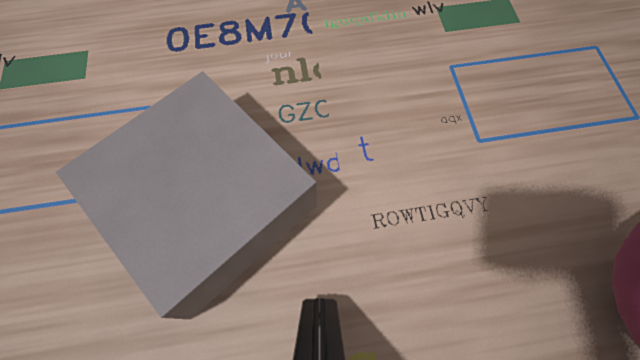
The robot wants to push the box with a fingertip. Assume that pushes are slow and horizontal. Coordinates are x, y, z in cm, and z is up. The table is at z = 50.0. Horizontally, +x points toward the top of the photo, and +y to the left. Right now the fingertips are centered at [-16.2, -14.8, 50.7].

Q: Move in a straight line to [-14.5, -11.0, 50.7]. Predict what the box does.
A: It slides, and turns clockwise by about 10° (seen from above).

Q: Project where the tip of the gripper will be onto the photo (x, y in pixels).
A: [222, 256]
